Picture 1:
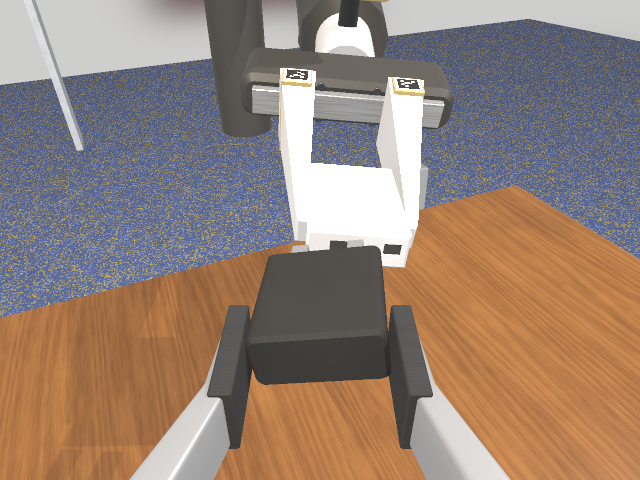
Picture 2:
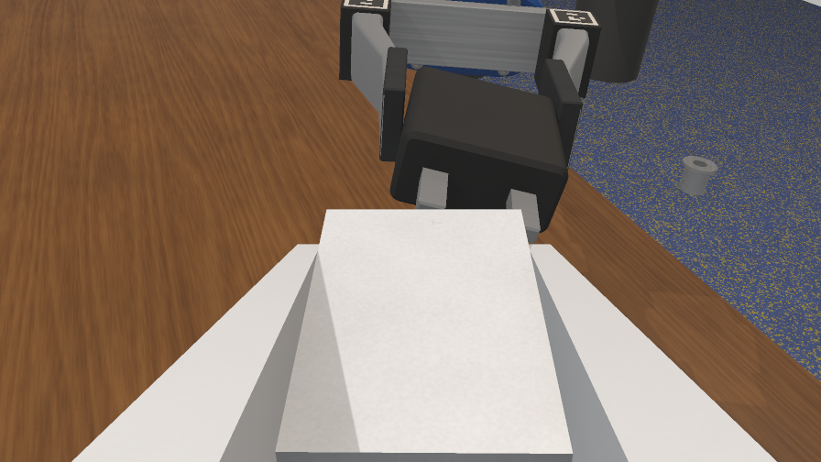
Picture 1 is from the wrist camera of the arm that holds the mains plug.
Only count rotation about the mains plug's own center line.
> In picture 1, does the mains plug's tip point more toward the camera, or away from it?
Away
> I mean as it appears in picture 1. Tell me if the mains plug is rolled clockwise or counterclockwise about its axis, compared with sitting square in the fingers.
Counterclockwise
